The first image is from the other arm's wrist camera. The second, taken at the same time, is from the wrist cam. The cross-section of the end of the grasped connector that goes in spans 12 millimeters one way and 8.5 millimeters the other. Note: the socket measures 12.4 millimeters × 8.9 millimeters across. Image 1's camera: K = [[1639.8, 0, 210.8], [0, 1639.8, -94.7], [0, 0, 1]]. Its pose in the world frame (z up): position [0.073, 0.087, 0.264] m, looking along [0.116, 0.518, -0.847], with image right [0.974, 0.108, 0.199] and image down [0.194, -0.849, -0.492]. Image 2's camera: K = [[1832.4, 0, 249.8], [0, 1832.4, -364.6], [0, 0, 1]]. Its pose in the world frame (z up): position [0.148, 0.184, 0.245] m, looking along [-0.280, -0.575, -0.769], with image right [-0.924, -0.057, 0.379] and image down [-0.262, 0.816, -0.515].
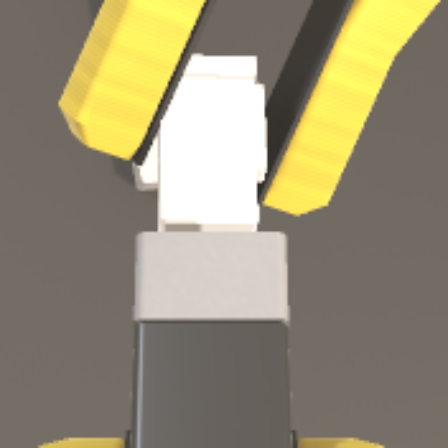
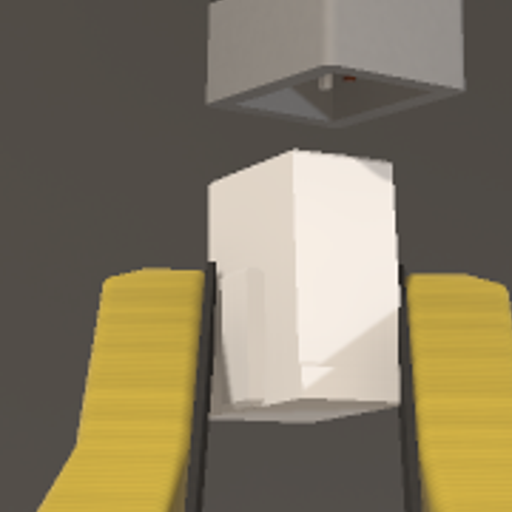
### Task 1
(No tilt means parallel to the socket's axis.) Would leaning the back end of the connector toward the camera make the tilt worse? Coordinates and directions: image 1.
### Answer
Yes
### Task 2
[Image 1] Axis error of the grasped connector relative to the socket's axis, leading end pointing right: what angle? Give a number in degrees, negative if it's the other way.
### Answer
1
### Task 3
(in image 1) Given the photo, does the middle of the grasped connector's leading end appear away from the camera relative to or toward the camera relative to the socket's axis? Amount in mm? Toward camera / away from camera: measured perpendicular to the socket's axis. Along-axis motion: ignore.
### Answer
Away, 4.9 mm
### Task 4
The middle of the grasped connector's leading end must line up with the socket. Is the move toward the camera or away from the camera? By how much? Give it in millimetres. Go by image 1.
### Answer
Toward, 4.9 mm
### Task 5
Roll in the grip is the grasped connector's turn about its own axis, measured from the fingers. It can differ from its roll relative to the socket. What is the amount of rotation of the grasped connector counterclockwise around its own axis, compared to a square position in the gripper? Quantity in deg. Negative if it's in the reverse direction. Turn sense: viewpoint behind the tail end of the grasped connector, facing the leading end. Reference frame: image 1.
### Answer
-32
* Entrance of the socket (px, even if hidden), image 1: (211, 272)
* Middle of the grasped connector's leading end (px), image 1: (206, 249)
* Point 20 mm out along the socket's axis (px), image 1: (211, 74)
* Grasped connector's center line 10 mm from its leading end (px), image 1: (204, 149)
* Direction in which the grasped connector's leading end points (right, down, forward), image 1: [0.02, 0.83, -0.56]
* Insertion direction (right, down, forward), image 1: [0.00, 0.80, -0.60]
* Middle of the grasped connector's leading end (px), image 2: (298, 171)
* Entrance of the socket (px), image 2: (332, 98)
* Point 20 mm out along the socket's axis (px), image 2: (332, 393)
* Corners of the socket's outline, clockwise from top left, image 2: (235, 104), (333, 72), (433, 91), (332, 121)
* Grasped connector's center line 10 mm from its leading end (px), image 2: (303, 313)
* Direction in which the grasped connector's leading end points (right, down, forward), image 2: [-0.02, -0.88, 0.48]
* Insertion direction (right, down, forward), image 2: [0.02, -0.89, 0.46]
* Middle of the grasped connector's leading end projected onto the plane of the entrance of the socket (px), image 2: (299, 111)
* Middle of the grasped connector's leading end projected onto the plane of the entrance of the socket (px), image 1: (206, 295)
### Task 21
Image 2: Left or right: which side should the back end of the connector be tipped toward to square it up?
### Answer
Left
